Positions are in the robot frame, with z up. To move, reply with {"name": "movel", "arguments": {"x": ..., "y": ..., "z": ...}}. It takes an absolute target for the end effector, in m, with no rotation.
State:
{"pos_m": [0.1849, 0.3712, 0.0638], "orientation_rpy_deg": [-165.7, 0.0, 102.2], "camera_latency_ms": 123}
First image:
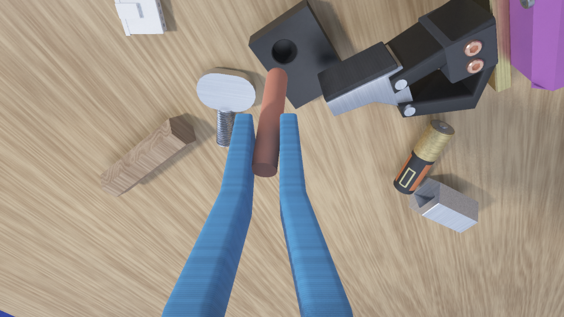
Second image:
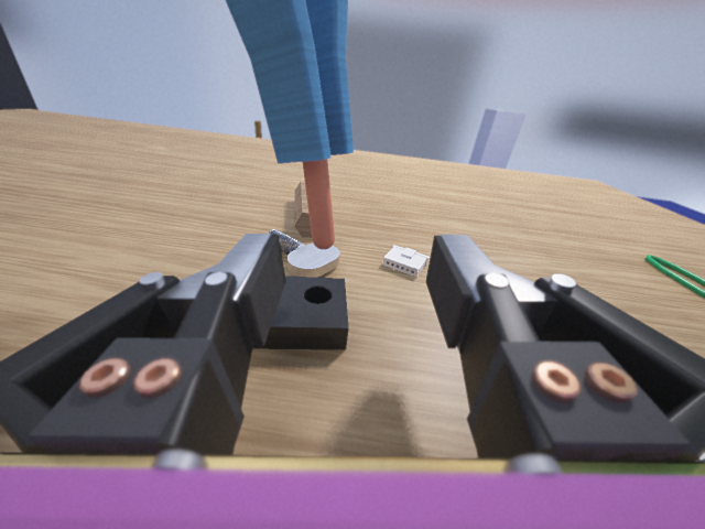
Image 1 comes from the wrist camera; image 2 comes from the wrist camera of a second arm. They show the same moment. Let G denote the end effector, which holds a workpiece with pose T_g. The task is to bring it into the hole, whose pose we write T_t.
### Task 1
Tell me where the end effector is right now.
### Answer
[0.1849, 0.3712, 0.0638]

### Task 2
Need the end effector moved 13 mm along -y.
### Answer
{"name": "movel", "arguments": {"x": 0.1849, "y": 0.3582, "z": 0.0638}}

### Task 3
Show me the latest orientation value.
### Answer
[-165.7, 0.0, 102.2]
